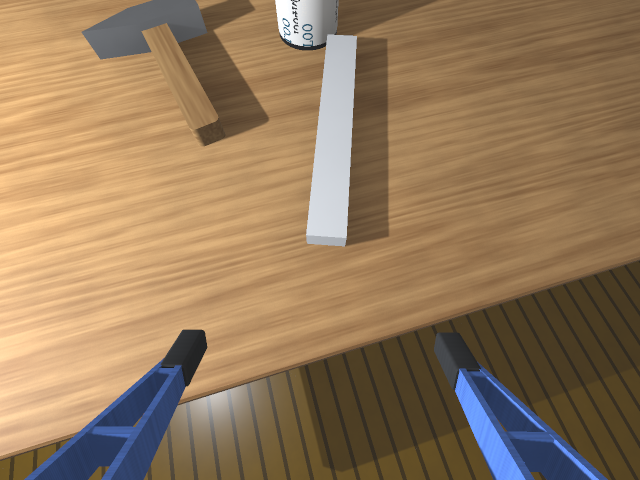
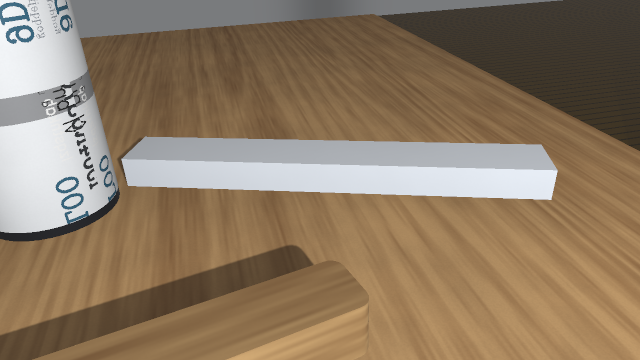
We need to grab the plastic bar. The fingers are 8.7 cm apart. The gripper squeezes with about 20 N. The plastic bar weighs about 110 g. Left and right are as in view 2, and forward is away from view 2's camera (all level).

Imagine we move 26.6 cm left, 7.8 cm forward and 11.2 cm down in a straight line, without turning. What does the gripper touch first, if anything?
The plastic bar
